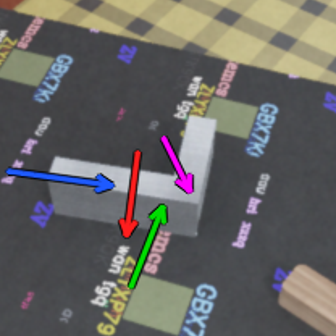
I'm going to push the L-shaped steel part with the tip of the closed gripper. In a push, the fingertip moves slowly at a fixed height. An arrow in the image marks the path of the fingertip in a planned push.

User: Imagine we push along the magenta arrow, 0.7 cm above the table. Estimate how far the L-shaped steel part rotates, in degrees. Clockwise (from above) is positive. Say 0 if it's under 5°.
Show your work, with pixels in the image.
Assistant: The push goes from (163, 138) to (189, 190).
In the image, it goes mostly down.
The center of mass is at (151, 186). Projected to the push's height, it's at (151, 196).
The push's line passes right of the center of mass.
Pushing down, right of the center of mass, turns it clockwise.
Answer: 23
